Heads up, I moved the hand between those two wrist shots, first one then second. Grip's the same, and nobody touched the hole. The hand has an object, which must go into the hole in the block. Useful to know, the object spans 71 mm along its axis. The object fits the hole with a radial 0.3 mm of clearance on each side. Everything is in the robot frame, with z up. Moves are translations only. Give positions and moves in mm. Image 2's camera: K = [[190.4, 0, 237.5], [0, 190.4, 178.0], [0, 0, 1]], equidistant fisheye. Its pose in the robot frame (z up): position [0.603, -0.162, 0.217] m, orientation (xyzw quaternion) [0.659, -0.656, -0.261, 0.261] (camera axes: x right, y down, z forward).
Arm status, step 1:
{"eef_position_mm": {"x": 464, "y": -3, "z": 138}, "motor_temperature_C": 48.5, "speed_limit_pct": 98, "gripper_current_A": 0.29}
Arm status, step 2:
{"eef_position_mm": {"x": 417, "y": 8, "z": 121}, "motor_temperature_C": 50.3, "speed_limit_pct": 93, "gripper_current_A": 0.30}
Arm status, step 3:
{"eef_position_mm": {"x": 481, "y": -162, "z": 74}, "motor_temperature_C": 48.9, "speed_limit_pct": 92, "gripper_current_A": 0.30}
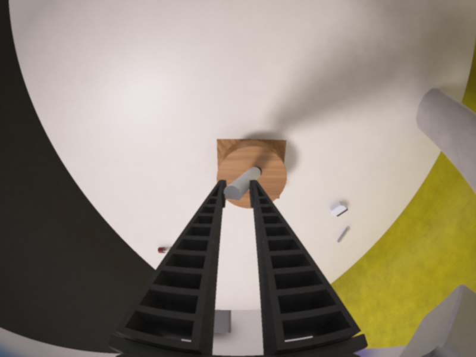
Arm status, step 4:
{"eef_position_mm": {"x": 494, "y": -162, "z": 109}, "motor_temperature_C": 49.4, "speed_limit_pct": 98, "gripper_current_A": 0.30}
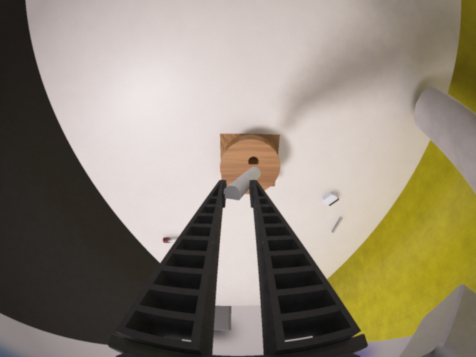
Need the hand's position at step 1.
{"x": 464, "y": -3, "z": 138}

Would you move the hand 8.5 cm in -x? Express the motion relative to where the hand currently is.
{"x": -85, "y": 0, "z": 0}
